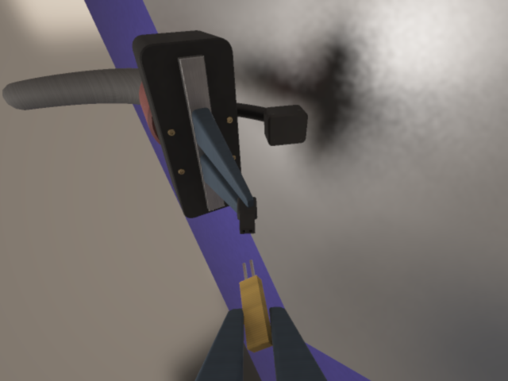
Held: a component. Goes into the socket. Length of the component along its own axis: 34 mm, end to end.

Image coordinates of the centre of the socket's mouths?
(247, 231)
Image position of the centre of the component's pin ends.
(247, 262)
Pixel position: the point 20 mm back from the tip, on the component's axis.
(254, 307)
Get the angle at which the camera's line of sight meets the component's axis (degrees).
55.3 deg
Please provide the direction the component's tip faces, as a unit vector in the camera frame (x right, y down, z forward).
[-0.15, -0.62, 0.77]
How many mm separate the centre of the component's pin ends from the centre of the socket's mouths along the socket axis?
19.2 mm
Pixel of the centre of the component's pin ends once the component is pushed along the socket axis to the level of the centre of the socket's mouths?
(247, 229)
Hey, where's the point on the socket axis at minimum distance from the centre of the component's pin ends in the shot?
(247, 264)
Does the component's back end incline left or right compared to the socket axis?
Right
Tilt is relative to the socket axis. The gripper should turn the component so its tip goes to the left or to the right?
So the tip goes to the right.
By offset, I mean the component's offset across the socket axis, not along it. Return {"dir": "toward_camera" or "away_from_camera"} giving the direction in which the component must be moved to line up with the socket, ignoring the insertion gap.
{"dir": "away_from_camera"}
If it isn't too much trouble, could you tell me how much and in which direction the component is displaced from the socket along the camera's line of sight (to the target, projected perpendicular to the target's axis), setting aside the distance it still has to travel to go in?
1.7 mm toward the camera
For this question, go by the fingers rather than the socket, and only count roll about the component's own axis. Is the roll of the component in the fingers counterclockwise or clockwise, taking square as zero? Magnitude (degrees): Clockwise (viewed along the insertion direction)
Hard to tell from this view: somewhere between 14.0 deg counterclockwise and 53.0 deg counterclockwise. A closer look or another angle would help.
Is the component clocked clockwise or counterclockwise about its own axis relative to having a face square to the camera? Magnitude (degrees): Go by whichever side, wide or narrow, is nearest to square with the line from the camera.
Unclear from this view: somewhere between 3.0 deg clockwise and 36.0 deg counterclockwise. I'd look again from closer, or from another side.
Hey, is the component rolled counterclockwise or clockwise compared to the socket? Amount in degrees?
Hard to tell from this view: probably between 21.0 deg counterclockwise and 59.0 deg counterclockwise. A closer look or another angle would help.
